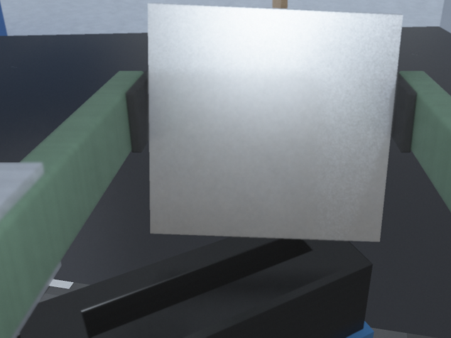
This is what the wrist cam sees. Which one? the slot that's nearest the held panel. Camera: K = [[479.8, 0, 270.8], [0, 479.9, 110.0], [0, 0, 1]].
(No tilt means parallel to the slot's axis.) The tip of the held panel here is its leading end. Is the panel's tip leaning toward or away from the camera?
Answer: It's leaning toward the camera.
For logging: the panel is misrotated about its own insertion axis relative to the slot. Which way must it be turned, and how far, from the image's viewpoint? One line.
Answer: counterclockwise 29 degrees
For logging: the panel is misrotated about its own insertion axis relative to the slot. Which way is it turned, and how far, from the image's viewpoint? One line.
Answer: clockwise 29 degrees
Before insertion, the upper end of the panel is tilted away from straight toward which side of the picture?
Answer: Right
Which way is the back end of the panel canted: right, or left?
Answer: It's canted right.
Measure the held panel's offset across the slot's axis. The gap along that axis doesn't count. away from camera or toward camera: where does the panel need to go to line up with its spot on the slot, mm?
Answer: toward camera, 5.6 mm
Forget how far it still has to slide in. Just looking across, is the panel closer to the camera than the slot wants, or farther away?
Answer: farther away
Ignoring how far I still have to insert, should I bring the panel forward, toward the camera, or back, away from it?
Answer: I should bring it forward.
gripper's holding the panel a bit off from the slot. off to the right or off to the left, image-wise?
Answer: to the right
